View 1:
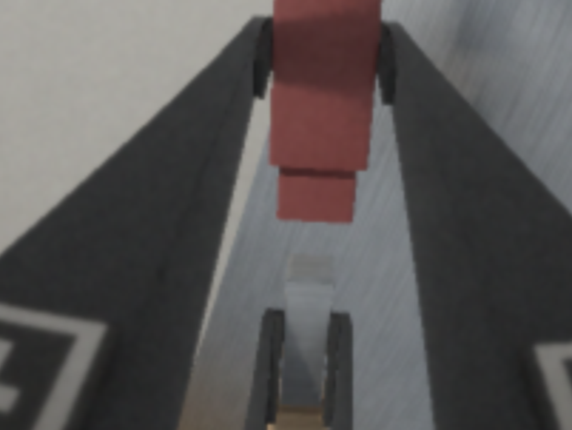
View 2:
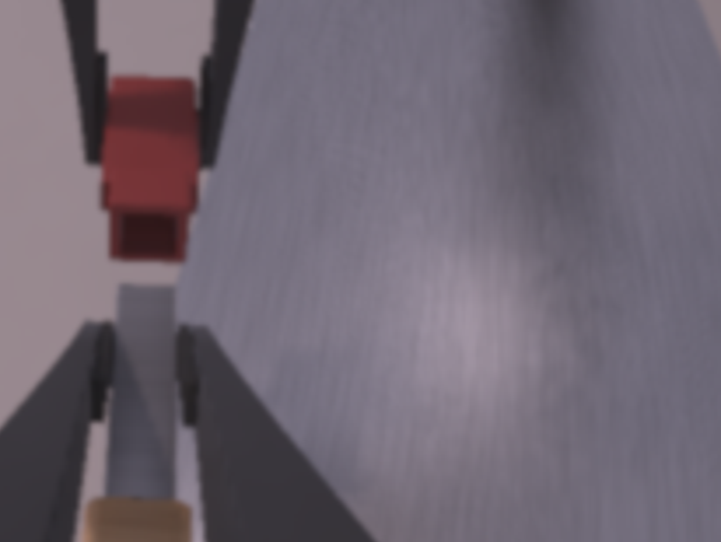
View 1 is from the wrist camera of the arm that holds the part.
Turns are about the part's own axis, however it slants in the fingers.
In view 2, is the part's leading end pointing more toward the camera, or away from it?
Toward
